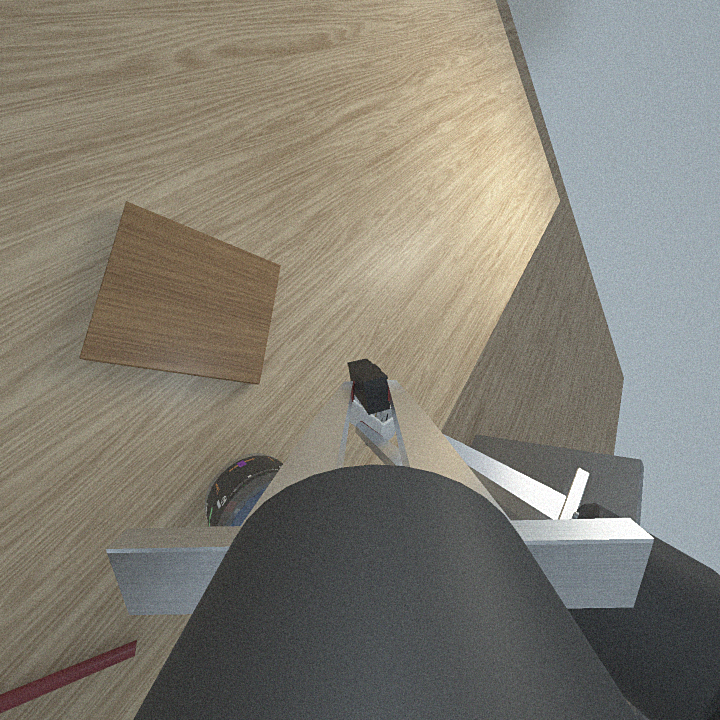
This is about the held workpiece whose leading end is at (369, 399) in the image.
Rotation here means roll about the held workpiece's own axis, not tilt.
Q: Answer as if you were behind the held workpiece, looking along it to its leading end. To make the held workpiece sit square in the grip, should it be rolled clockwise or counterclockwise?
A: clockwise
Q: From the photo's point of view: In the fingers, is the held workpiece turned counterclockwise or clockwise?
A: counterclockwise
